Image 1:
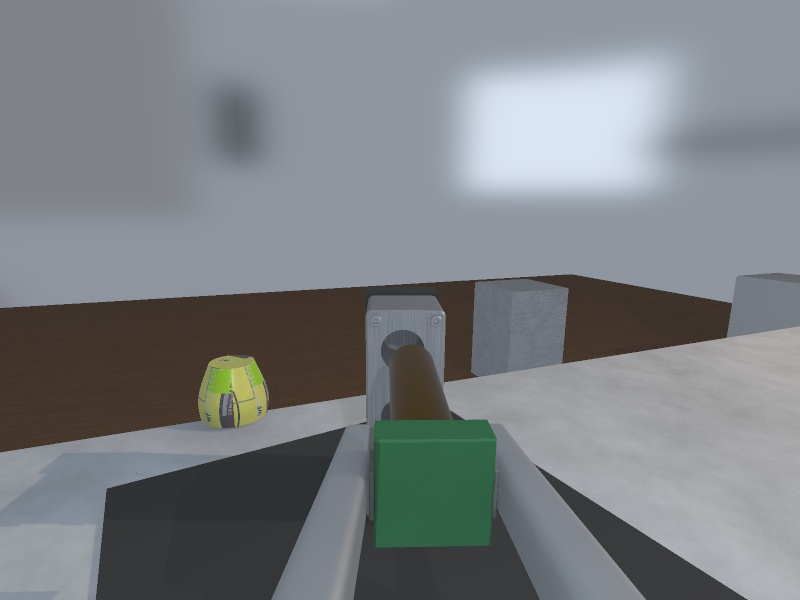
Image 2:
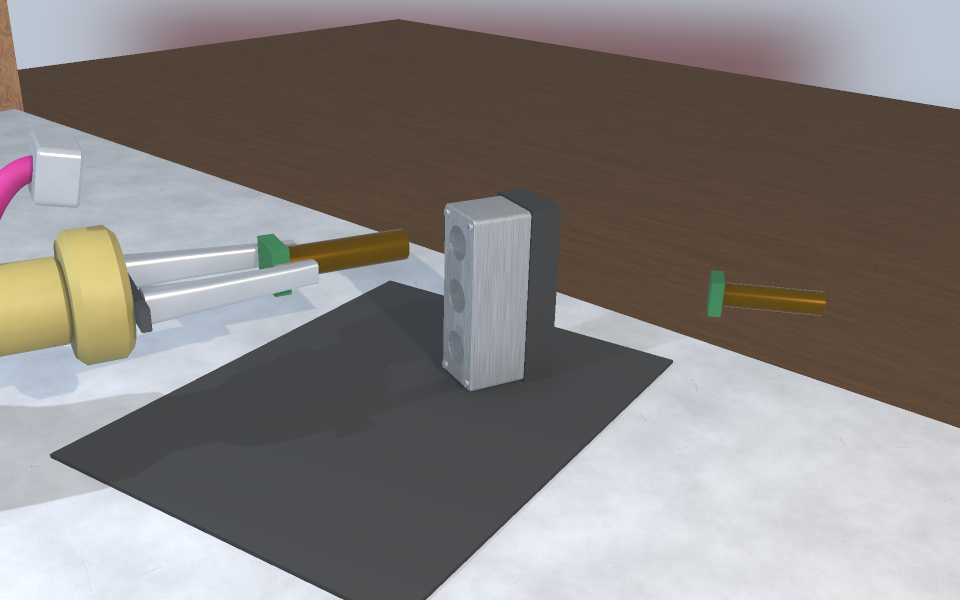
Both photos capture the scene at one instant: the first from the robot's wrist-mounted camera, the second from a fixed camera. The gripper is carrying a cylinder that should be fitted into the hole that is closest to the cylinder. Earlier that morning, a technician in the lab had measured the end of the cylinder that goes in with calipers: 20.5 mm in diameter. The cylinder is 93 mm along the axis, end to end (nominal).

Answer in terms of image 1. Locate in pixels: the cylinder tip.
[411, 366]
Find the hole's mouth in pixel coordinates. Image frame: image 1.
[402, 351]
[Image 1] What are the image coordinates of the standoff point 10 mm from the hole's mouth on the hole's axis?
[403, 356]
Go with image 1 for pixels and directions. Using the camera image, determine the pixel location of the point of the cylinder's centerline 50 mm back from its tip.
[420, 416]
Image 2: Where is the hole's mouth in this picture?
[457, 243]
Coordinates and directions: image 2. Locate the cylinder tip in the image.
[403, 244]
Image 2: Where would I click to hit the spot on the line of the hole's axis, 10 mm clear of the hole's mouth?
[444, 245]
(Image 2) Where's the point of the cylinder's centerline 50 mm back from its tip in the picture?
[331, 255]
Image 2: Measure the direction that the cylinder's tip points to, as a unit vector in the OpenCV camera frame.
[0.88, -0.17, 0.45]
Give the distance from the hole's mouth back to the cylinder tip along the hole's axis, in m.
0.0419 m
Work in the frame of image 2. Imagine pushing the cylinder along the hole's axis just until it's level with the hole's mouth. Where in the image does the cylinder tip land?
[459, 235]
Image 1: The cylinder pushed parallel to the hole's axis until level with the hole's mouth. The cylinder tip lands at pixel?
[406, 339]
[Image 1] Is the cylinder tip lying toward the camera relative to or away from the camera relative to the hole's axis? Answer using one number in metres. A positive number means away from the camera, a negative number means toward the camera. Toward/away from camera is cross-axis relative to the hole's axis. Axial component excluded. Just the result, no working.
-0.0061
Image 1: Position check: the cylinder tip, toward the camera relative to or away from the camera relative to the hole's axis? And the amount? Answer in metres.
Toward, 0.0061 m
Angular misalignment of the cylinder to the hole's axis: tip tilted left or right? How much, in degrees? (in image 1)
0.0°
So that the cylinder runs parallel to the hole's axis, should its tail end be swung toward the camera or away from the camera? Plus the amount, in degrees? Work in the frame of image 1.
0.0°
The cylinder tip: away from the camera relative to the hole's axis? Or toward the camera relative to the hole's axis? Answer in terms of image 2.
Toward
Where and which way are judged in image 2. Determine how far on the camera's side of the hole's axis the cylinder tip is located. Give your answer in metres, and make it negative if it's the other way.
+0.0045
